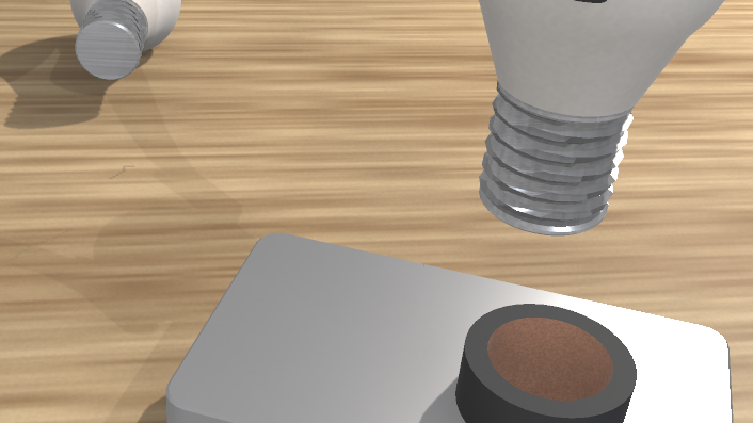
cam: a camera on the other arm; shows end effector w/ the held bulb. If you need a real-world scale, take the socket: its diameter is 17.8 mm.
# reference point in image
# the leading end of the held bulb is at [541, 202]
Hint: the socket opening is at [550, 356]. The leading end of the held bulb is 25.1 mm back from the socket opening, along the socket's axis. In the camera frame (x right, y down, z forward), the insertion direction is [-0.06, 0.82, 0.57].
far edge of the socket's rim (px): [557, 320]
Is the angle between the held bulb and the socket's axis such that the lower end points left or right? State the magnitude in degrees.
0 deg
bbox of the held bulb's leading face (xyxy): [482, 171, 601, 235]
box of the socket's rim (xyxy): [487, 317, 613, 400]
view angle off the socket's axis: 51 deg
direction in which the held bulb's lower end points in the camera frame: [-0.06, 0.82, 0.57]
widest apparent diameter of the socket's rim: 128 px
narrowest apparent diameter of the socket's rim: 78 px
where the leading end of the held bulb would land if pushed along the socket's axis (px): [509, 348]
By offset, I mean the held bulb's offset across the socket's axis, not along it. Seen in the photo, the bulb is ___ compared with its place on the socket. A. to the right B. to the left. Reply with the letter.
B
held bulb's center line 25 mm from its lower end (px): [581, 20]
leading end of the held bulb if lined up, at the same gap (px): [587, 210]
